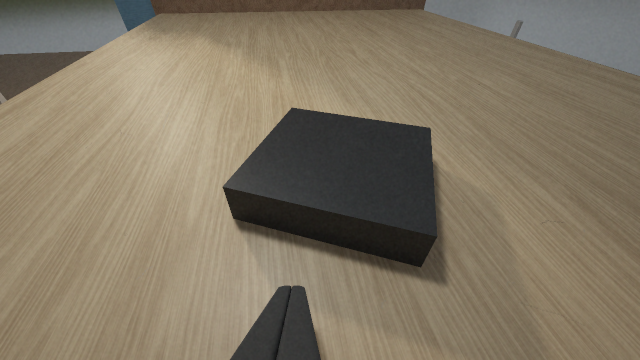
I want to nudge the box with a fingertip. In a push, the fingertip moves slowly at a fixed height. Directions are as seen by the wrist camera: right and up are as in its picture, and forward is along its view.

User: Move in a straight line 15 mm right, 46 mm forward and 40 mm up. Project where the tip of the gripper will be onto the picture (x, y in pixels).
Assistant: (326, 188)

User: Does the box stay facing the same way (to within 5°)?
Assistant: Yes

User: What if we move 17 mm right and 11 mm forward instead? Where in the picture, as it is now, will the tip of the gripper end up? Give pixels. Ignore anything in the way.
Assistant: (332, 278)
